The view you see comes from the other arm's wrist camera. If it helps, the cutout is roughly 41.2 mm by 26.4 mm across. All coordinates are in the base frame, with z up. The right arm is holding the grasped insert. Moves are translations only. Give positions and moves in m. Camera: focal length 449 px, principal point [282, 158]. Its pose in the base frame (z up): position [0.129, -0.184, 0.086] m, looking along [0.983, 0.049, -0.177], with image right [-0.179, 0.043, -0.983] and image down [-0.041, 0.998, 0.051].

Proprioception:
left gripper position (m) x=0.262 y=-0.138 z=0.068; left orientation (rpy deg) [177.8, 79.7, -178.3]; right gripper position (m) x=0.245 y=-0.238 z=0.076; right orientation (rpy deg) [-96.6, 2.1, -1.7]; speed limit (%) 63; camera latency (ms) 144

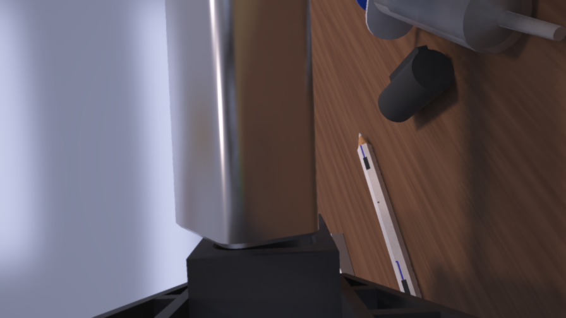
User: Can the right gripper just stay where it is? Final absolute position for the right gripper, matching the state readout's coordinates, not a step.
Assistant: x=0.245 y=-0.238 z=0.076
